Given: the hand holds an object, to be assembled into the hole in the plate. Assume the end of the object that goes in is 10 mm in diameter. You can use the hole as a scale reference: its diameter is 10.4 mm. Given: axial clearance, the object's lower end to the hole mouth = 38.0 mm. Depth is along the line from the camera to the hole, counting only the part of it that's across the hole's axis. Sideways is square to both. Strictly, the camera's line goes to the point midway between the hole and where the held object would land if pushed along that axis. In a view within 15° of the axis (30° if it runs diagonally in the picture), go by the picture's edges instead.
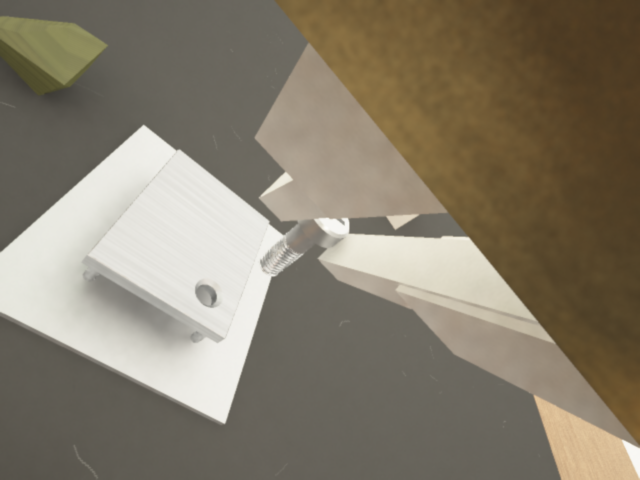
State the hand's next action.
Tilt the object's rear end 3° toward the bottom of the picture, pivoting on its tip. Shift the object 5.7 mm toward the top of the picture. Then push it straight in.
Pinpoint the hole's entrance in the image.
[209, 292]
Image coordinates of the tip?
[268, 265]
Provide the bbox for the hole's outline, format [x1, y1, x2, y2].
[198, 282, 219, 303]
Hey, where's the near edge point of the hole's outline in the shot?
[201, 298]
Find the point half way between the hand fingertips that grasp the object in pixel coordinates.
[312, 227]
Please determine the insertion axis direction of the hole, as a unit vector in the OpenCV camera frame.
[-0.69, 0.48, 0.54]
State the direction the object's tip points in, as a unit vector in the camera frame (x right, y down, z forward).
[-0.65, 0.52, 0.55]
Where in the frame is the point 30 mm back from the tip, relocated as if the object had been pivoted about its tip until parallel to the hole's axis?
[320, 228]
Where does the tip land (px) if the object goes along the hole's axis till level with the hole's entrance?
[216, 303]
